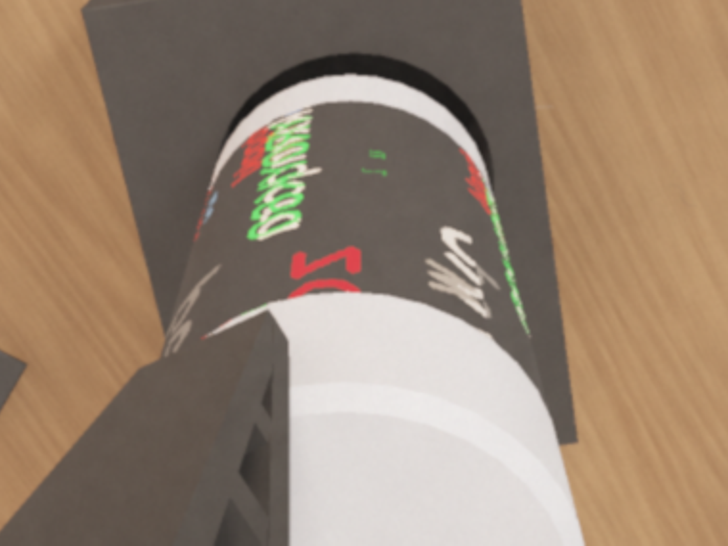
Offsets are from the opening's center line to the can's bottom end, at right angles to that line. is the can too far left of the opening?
yes

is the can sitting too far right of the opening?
no
